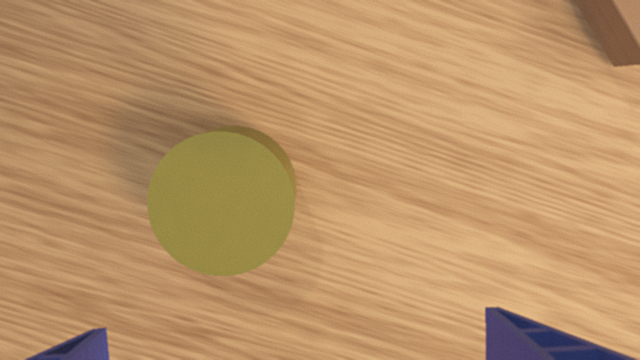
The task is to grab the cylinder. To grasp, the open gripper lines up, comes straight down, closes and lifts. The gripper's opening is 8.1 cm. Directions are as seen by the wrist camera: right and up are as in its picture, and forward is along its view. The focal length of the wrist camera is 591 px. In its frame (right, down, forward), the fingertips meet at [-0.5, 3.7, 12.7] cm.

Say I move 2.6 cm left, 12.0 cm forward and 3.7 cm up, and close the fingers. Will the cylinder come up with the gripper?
Yes.

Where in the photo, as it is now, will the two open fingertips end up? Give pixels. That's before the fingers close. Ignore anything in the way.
[149, 185] and [343, 175]

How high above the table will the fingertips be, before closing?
1.9 cm

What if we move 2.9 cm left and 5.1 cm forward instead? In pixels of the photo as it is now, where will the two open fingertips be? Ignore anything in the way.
[72, 311] and [341, 296]
